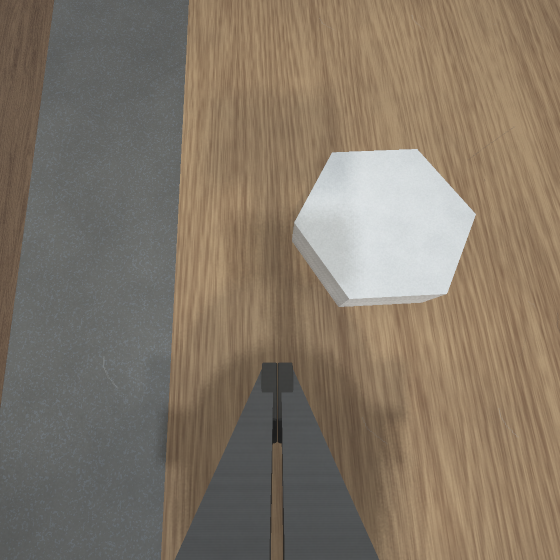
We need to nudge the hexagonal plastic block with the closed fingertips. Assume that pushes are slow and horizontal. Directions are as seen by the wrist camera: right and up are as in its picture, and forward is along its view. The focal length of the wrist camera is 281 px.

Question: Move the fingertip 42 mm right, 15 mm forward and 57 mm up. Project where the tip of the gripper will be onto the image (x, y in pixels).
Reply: [362, 247]

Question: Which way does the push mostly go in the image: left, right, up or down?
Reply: up

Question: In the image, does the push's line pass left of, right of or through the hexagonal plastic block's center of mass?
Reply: Through it

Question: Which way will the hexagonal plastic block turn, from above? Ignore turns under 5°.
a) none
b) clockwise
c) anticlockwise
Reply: a
